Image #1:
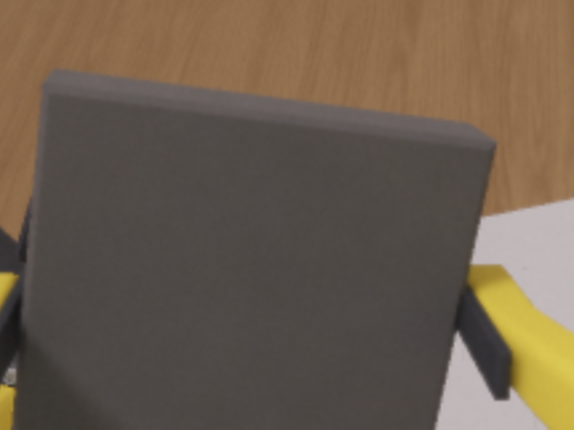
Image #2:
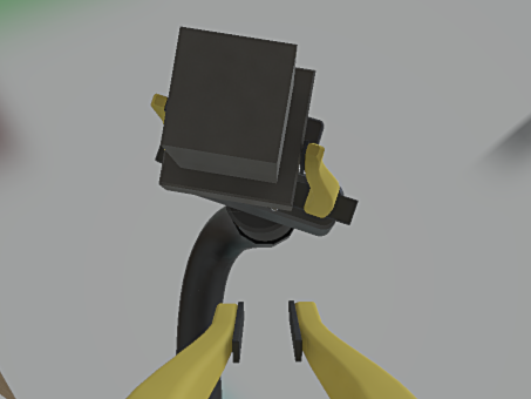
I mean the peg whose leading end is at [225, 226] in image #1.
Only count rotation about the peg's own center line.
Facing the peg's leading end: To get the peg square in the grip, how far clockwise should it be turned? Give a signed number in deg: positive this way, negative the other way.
9.3

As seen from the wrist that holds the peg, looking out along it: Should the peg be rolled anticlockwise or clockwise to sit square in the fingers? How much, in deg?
9.3° anticlockwise

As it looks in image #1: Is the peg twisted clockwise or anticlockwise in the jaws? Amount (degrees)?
9.3° clockwise

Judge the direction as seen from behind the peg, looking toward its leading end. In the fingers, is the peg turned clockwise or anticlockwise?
Clockwise
